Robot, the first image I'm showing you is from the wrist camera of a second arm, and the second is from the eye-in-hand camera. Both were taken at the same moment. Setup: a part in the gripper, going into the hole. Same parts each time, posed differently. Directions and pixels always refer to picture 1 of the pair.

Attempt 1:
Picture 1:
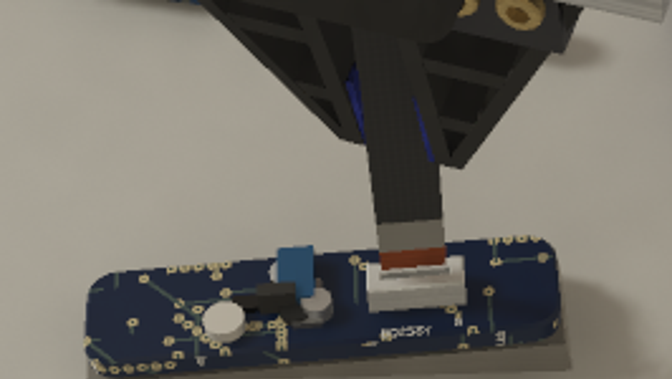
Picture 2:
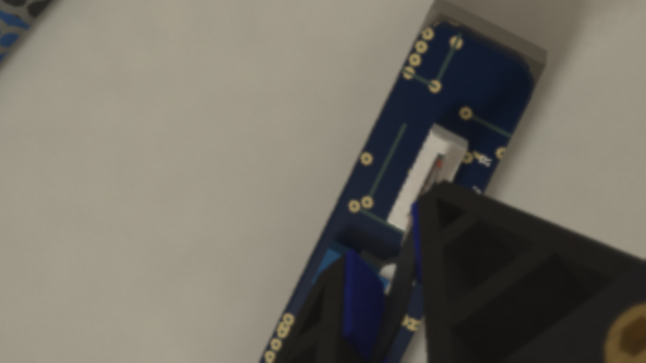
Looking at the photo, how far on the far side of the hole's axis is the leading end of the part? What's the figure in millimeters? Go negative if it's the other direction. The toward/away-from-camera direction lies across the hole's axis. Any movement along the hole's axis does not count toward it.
0.1
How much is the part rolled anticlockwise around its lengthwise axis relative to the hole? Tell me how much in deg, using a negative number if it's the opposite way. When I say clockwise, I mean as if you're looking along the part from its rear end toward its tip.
0
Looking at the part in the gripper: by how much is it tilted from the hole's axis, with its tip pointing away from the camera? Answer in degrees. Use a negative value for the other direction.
0
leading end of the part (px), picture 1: [413, 265]
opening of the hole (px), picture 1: [415, 272]

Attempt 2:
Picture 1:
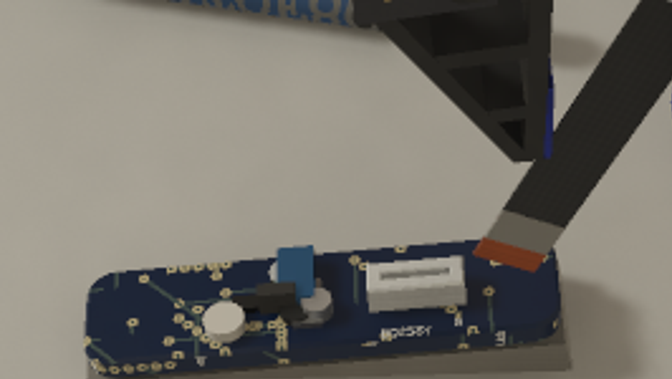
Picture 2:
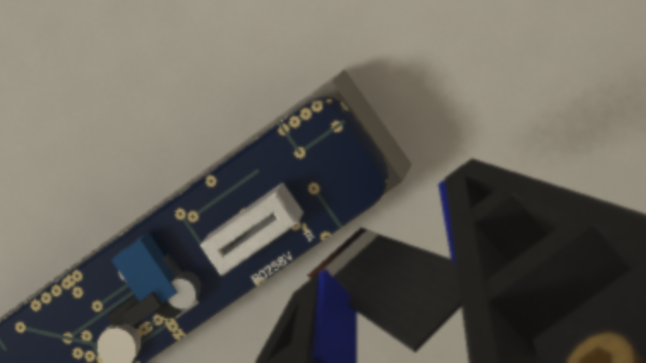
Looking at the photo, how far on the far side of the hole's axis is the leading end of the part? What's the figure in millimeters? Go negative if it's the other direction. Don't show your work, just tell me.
-7.9
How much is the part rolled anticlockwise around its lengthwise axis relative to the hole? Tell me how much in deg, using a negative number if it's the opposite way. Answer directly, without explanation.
1
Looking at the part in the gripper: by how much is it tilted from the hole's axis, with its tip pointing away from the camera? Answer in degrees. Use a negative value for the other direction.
0
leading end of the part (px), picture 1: [504, 262]
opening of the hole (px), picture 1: [415, 272]
